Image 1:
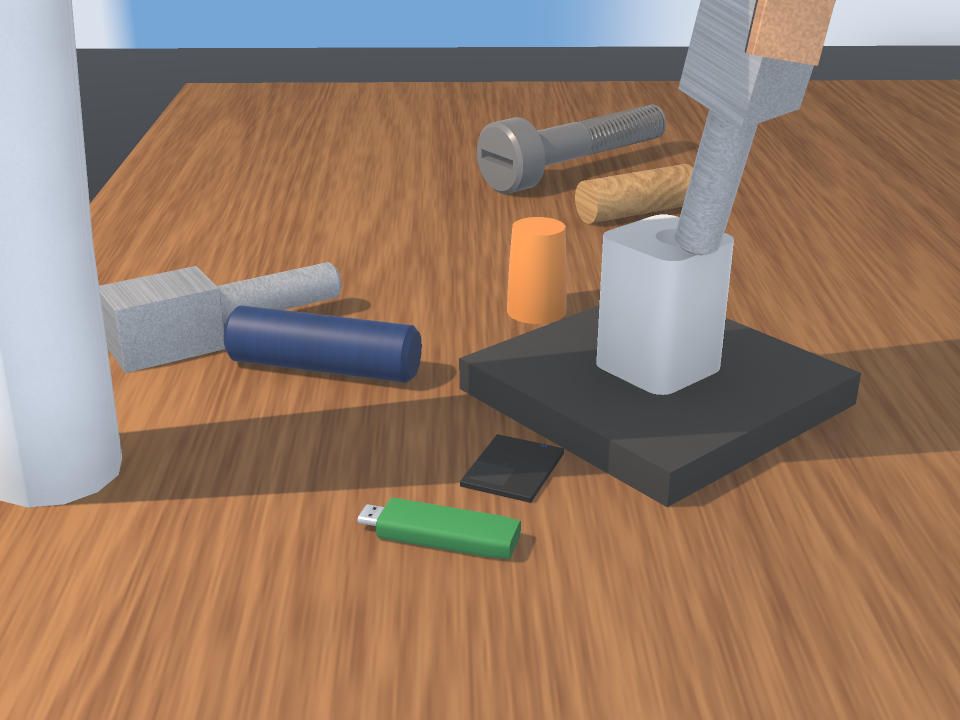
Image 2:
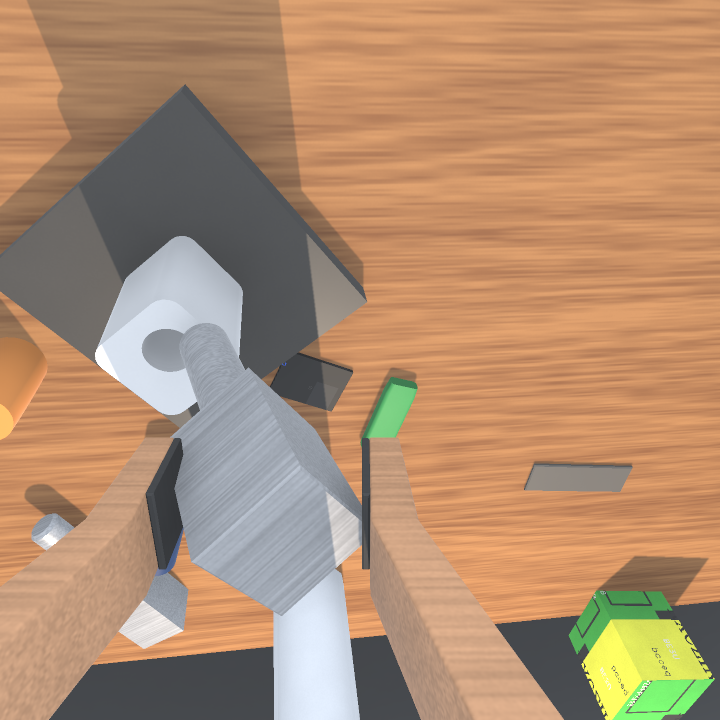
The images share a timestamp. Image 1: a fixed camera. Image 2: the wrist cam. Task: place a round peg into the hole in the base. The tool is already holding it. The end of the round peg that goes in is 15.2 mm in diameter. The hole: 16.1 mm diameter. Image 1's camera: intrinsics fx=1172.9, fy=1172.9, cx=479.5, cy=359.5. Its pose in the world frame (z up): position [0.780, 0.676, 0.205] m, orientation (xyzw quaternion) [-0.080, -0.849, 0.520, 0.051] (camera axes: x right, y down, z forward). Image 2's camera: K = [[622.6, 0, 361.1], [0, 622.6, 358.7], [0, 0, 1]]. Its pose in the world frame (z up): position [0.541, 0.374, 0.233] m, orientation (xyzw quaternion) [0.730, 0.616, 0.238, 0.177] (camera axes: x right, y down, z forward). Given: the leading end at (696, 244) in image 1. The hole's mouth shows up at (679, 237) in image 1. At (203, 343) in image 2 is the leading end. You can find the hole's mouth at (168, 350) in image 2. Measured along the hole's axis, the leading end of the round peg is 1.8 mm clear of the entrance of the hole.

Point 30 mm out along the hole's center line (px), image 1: (686, 151)
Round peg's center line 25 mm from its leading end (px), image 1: (714, 180)
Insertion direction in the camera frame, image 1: [0.00, 0.89, 0.45]
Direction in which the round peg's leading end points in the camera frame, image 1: [-0.11, 0.74, 0.66]
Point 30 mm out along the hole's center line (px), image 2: (154, 409)
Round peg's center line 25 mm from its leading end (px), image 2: (219, 380)
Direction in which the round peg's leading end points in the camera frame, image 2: [-0.38, -0.43, 0.82]
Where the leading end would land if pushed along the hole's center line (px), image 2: (204, 340)
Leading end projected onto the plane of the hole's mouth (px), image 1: (695, 249)
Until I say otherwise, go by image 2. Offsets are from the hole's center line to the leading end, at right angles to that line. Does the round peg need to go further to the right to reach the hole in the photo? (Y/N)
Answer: N
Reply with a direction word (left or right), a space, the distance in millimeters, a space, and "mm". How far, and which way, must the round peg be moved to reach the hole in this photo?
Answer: left 10 mm
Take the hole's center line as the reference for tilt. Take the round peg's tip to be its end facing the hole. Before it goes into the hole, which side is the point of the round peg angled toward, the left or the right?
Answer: It's angled toward the left.
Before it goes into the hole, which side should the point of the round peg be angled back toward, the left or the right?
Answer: It should be angled back toward the right.
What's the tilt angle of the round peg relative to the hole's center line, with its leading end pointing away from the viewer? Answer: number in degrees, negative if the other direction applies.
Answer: +10
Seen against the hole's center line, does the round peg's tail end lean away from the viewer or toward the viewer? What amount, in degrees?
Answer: Toward, 10 degrees
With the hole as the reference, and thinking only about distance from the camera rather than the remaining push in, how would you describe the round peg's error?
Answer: Closer to the camera than the target
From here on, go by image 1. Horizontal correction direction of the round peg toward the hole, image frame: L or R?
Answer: L
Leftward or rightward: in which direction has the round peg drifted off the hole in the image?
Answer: Rightward
